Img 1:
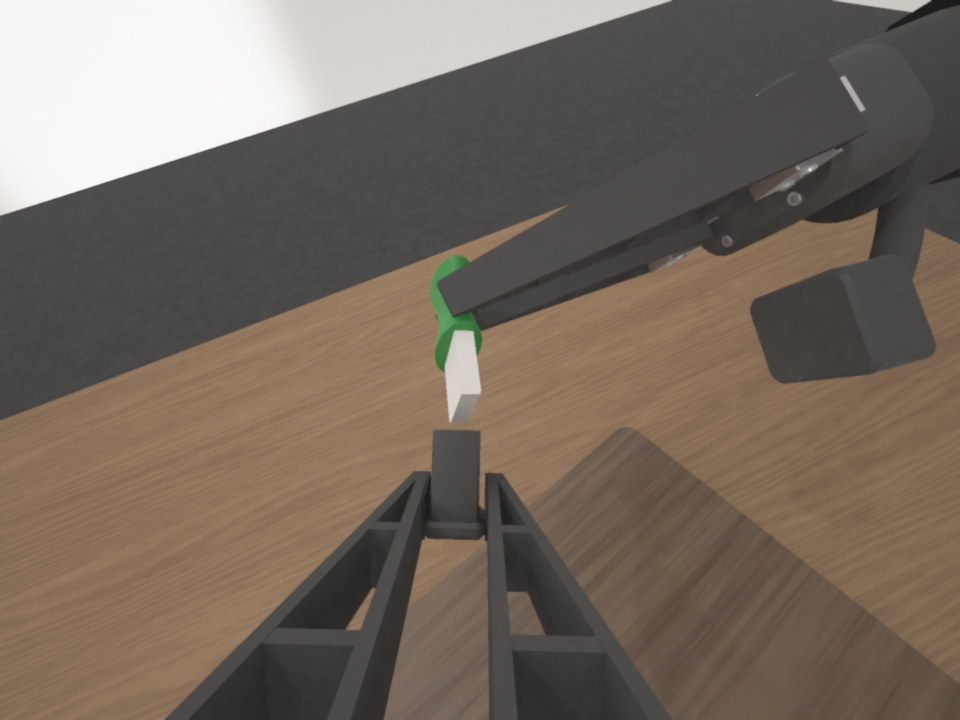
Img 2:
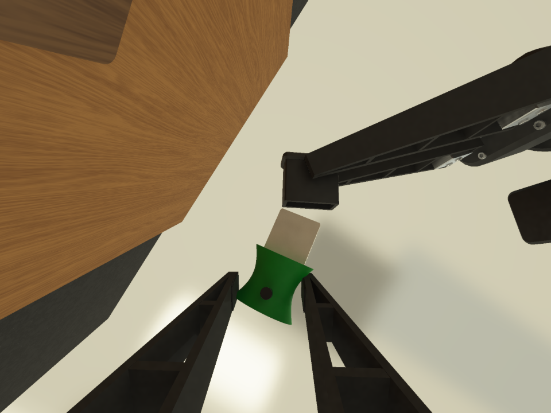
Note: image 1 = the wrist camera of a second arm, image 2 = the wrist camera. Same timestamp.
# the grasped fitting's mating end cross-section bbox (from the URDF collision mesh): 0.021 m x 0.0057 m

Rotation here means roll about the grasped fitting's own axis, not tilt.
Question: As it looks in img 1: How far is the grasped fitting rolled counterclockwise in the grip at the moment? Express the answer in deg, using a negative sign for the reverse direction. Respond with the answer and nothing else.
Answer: -7.7
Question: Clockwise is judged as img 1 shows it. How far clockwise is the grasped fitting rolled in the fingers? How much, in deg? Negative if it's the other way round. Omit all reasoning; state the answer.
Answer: +7.7
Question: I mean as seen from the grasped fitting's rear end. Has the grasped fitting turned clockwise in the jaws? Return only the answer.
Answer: no
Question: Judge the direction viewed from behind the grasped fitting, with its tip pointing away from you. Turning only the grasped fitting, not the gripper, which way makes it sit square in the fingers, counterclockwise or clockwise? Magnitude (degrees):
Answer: 7.7° clockwise
